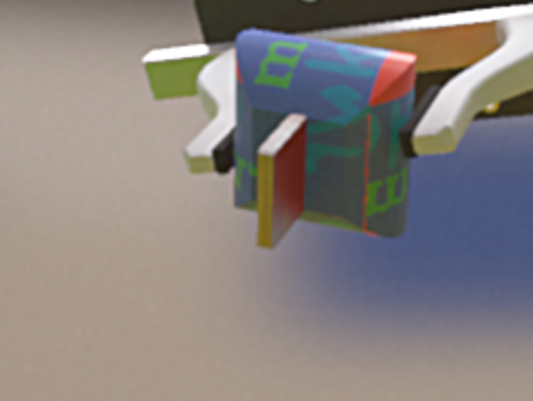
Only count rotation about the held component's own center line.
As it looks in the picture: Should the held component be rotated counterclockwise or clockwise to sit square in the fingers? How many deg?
Counterclockwise, 16 degrees
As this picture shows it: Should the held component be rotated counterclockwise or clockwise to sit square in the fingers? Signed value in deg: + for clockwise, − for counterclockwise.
-16
